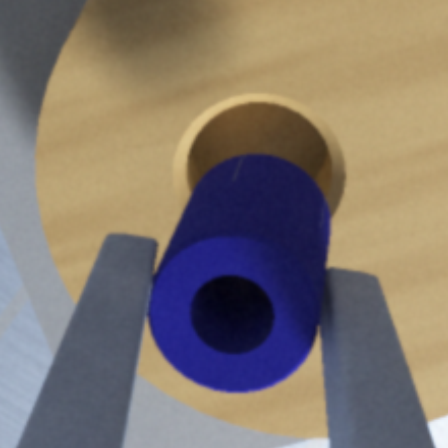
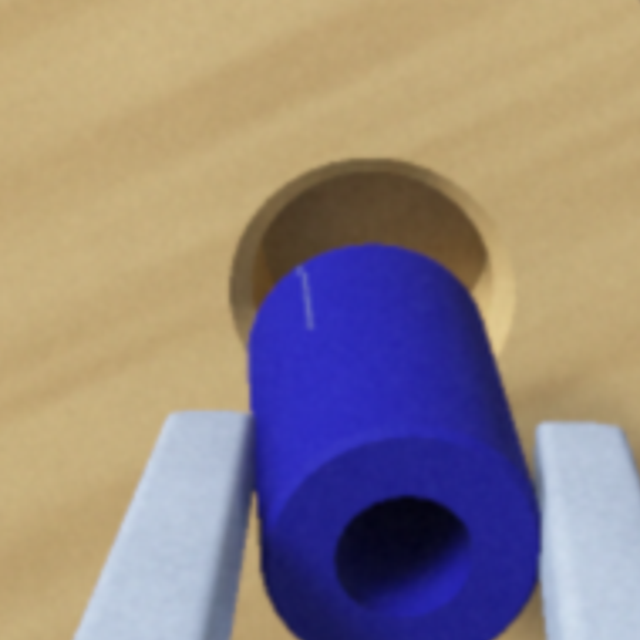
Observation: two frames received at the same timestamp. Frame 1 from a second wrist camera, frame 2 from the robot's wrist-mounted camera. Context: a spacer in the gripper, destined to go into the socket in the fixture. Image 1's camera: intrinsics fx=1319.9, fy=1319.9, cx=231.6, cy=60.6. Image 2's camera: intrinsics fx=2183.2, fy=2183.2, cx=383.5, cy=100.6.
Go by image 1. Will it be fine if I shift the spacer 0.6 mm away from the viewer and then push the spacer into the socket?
Not yet. That move goes the wrong way. Swing the spacer's rear end 6 degrees to the right and 4 degrees away from the viewer, pivoting on its tip. Shift the spacer 0.6 mm toward the viewer. Then push it straight in.
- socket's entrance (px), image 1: (259, 175)
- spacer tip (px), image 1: (258, 223)
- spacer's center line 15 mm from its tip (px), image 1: (243, 273)
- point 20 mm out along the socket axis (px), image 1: (259, 245)
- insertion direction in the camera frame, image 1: [0.02, -0.29, 0.96]
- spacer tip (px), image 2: (368, 355)
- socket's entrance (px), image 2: (371, 293)
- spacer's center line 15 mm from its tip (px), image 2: (387, 466)
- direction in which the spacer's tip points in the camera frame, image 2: [-0.09, -0.34, 0.94]
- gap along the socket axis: 12.9 mm
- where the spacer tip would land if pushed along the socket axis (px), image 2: (372, 285)
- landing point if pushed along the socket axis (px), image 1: (257, 180)
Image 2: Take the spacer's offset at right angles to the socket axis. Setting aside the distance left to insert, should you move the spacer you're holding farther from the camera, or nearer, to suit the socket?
Farther
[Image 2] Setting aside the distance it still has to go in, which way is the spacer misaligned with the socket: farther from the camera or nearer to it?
Nearer
